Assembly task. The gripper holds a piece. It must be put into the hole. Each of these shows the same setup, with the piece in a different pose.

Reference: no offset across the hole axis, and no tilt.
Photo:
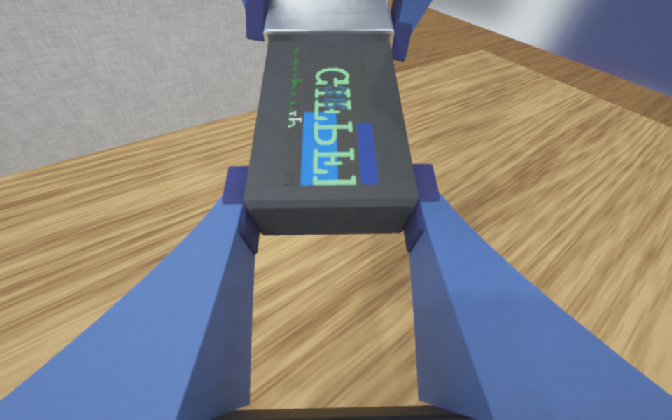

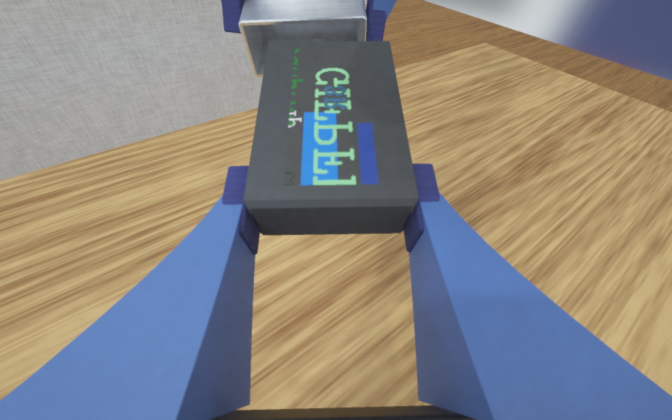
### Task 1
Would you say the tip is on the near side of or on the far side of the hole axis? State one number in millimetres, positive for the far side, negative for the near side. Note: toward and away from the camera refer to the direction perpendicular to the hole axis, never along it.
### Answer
0.2
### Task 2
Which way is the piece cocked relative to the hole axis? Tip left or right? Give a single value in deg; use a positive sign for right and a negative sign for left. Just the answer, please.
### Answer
0
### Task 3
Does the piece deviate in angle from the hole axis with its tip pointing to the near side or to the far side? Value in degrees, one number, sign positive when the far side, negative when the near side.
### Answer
0
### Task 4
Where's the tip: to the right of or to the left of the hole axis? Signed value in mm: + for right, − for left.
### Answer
8.2
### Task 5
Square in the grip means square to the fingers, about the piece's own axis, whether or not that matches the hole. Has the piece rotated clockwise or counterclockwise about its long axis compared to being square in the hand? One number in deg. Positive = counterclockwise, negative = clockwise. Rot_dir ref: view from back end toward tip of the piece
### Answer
0
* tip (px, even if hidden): (329, 63)
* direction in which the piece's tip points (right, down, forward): [-0.02, -0.87, 0.49]

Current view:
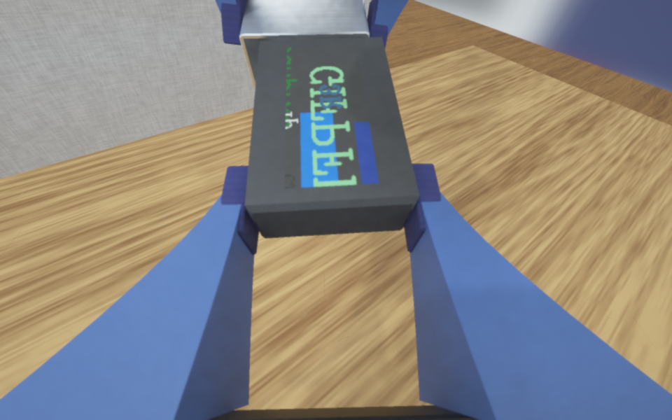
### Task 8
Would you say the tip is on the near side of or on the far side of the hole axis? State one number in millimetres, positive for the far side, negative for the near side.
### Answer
-2.0
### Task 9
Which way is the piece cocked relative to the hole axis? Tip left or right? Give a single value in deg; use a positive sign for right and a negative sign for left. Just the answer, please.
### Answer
-1
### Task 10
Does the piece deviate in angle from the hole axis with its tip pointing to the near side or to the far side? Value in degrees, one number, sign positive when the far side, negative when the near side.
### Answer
-1
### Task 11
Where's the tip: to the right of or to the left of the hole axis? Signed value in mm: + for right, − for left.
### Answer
5.0
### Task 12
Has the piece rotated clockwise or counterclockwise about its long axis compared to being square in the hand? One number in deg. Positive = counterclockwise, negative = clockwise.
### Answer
0
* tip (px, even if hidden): (322, 61)
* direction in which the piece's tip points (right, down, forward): [-0.07, -0.88, 0.47]

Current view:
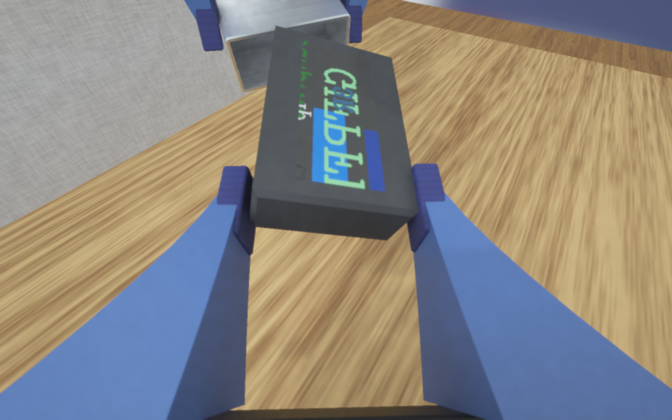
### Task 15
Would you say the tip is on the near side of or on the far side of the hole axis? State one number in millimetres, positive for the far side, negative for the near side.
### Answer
3.5
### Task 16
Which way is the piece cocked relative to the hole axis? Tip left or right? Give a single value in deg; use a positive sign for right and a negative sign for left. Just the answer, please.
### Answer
17
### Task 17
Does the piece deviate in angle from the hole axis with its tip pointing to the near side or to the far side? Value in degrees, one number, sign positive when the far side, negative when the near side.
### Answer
9
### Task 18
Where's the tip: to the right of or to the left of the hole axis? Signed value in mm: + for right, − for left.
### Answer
9.7
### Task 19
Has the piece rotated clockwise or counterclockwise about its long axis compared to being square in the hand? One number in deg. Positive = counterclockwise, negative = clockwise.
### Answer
-16
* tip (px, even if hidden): (329, 63)
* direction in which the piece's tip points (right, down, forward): [-0.02, -0.87, 0.49]

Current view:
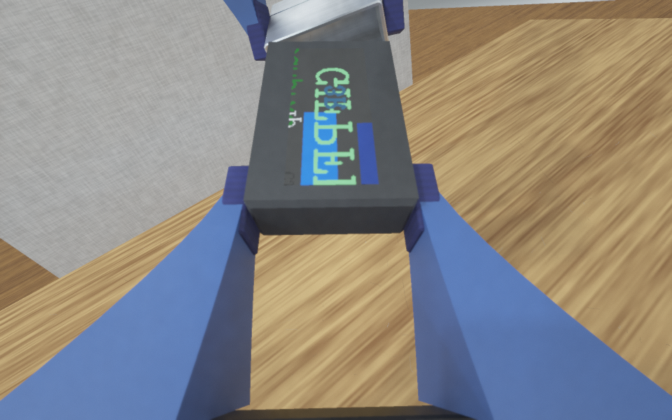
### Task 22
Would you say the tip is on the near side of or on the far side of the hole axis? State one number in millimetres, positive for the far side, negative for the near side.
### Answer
-0.1
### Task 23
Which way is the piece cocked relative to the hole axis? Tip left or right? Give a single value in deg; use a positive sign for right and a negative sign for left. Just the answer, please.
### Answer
2
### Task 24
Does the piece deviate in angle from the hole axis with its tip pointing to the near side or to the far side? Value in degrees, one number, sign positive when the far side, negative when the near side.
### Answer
-6
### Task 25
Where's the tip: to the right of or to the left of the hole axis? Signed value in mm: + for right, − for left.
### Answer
-0.2
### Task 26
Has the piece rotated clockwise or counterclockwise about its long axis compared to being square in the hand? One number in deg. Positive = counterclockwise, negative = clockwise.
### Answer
0
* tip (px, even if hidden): (329, 63)
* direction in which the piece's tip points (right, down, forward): [-0.02, -0.87, 0.49]
